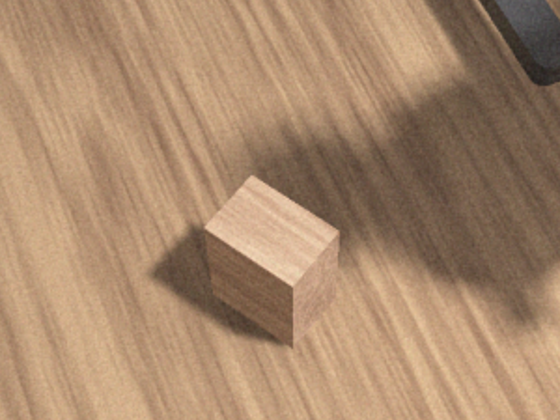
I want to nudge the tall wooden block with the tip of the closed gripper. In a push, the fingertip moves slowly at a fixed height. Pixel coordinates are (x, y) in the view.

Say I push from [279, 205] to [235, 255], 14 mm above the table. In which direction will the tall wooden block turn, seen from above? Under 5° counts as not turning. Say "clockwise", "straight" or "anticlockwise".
anticlockwise
